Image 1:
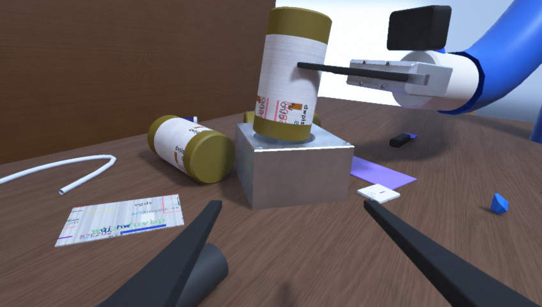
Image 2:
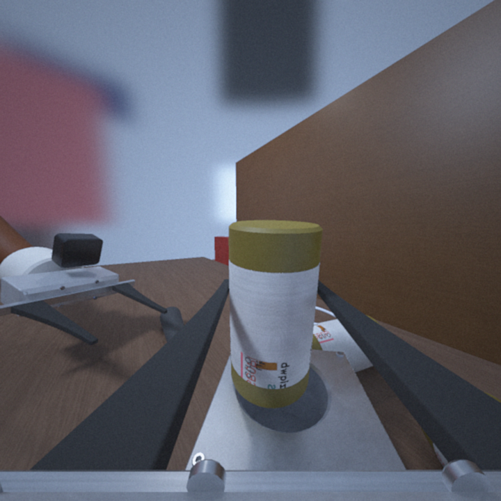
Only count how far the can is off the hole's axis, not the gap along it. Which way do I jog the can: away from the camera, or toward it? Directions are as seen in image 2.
toward
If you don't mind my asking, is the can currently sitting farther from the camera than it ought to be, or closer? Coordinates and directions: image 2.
farther
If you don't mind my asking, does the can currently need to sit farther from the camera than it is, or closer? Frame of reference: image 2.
closer
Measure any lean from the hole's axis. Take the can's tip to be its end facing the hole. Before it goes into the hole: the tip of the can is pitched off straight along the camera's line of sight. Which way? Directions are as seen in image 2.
Away from the lens
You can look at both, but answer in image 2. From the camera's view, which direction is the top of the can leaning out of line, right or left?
Right
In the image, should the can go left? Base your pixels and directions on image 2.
No
